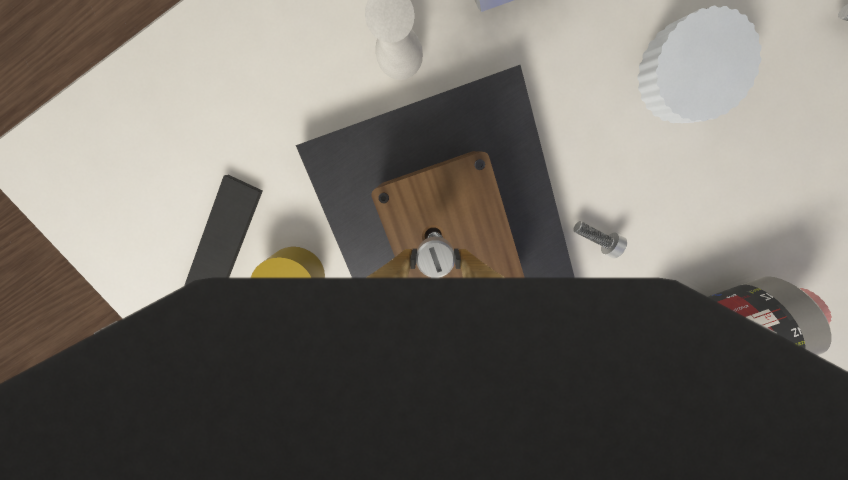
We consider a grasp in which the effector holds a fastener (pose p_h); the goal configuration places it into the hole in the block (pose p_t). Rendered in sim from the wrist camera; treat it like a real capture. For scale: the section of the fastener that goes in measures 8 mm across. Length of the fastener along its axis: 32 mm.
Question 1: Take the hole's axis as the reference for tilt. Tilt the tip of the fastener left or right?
Left
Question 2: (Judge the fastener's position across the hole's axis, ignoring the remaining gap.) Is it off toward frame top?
Yes
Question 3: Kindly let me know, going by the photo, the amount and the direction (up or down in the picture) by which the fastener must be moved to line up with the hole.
Down, 2 mm
